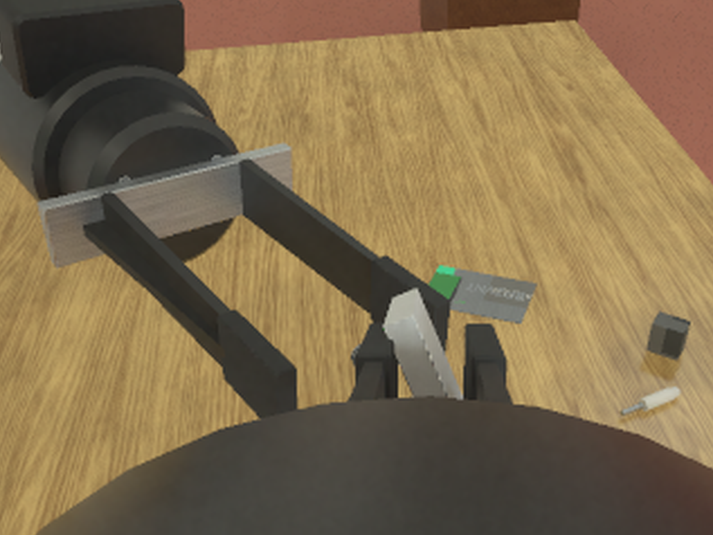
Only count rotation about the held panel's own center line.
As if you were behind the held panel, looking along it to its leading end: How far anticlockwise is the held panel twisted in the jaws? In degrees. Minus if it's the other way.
23

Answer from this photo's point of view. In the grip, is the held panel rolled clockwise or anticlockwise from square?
Anticlockwise

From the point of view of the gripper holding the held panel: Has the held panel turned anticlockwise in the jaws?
Yes
